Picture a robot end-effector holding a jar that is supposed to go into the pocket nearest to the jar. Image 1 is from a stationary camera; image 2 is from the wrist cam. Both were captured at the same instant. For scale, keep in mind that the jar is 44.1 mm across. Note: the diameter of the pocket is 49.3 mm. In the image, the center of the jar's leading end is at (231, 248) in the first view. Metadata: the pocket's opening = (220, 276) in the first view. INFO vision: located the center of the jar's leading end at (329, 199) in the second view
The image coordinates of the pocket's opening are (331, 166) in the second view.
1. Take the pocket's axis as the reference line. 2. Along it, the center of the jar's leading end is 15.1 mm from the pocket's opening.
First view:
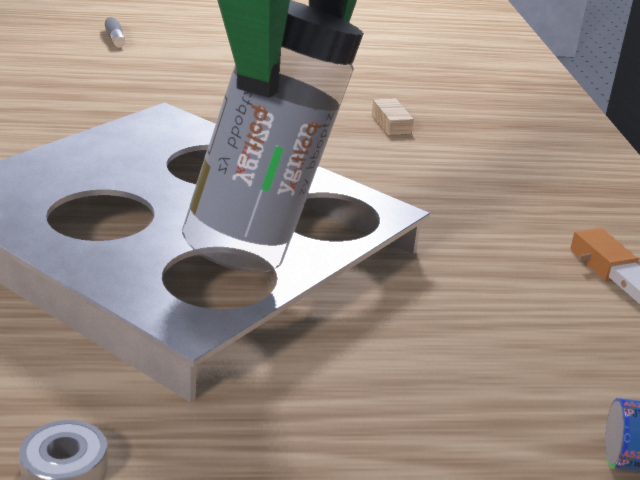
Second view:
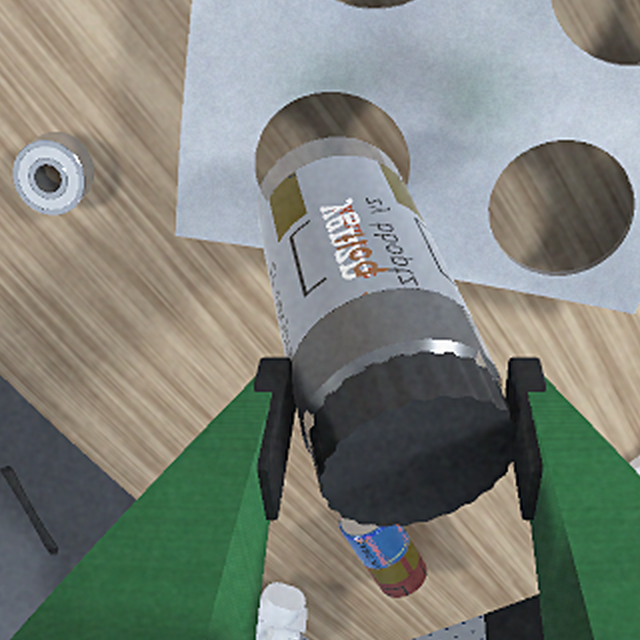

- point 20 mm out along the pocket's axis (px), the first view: (221, 235)
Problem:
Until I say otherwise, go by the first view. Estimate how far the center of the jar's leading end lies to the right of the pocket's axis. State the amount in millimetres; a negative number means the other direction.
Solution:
4.5
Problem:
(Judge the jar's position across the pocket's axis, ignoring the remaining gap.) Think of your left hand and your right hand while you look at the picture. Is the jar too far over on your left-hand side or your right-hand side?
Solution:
It's too far over on the right-hand side.
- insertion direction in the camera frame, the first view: [-0.07, 0.86, 0.50]
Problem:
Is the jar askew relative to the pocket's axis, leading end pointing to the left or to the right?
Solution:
left
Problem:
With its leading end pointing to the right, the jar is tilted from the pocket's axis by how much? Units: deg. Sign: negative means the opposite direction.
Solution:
-16
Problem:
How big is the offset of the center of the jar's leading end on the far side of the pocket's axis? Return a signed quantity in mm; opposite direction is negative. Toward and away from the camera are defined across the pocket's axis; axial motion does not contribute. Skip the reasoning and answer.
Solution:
-2.2
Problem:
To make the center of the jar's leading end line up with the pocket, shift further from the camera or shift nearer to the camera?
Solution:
further
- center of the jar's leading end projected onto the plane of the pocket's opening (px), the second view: (333, 181)
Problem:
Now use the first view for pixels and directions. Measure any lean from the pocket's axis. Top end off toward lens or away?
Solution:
away
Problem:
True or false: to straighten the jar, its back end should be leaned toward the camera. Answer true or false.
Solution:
true
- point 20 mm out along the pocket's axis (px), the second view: (325, 190)
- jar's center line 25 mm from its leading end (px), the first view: (250, 195)
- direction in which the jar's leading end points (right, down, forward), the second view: [-0.25, -0.72, 0.64]
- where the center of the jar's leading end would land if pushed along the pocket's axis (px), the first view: (230, 279)
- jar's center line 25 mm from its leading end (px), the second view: (345, 246)
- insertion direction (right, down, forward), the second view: [0.00, -0.62, 0.78]
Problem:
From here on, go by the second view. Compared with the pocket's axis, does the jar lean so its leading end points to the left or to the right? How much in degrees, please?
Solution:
left, 17 degrees
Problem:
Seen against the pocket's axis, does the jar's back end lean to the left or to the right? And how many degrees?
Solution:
right, 17 degrees
